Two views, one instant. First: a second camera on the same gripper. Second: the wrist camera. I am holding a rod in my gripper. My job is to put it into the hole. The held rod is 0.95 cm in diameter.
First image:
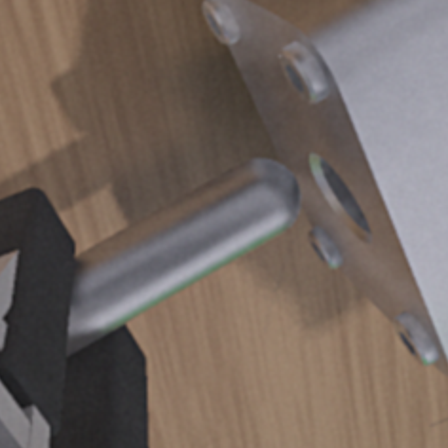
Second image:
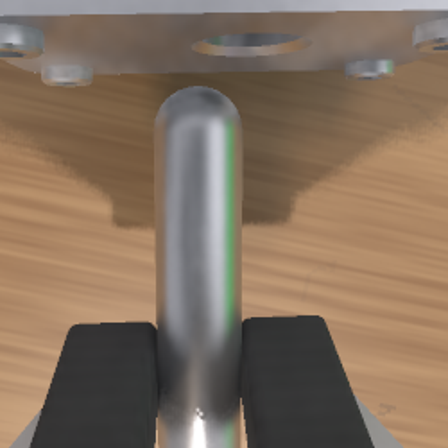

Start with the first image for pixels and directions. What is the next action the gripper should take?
Move the rod 4.6 mm down in the image and 3.3 mm away from the camera. Then push it straight in.
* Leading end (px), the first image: (294, 179)
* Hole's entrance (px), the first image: (339, 198)
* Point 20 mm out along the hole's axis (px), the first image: (199, 284)
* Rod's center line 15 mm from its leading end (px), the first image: (184, 241)
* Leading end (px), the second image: (198, 87)
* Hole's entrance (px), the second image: (251, 46)
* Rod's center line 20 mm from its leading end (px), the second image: (198, 272)
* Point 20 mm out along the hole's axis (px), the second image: (254, 235)
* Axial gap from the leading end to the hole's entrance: 4.1 mm
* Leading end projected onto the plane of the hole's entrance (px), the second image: (197, 47)
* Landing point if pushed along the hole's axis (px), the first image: (323, 161)
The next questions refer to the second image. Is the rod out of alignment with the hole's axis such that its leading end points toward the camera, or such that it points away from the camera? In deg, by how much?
1.1° toward
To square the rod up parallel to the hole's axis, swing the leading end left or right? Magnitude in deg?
1.3° left
